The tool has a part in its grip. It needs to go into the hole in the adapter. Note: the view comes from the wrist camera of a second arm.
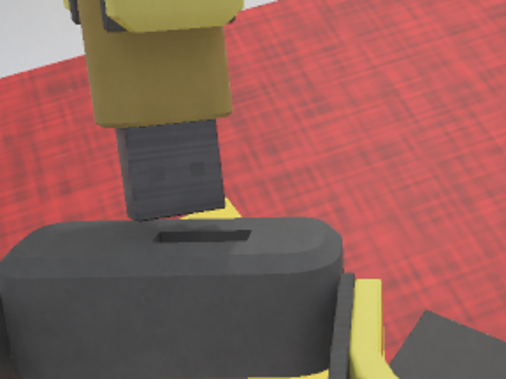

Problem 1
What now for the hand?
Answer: Swing the part's rear end 7 degrees to the near side, pivoting on its leading end. Roll it 32 degrees clockwise, as seen from its rear end. Shift the part 2.9 mm right and 2.1 mm to the near side. Then guide it straight in.

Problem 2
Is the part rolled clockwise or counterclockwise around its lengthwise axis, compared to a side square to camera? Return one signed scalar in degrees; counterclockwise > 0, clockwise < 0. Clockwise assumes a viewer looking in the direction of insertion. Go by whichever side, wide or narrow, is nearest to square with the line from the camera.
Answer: 18
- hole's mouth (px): (202, 236)
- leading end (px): (177, 213)
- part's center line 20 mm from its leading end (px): (157, 57)
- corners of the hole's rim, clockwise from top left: (159, 231), (252, 229), (246, 241), (150, 243)
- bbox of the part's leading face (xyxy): [126, 204, 226, 222]
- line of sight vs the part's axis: 81 degrees
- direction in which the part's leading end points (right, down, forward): [0.07, 0.97, 0.23]
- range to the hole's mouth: 12.6 cm
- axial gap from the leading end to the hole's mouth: 2.8 mm
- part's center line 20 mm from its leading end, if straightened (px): (161, 58)
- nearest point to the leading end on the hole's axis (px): (200, 216)
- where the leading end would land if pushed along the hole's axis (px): (179, 233)
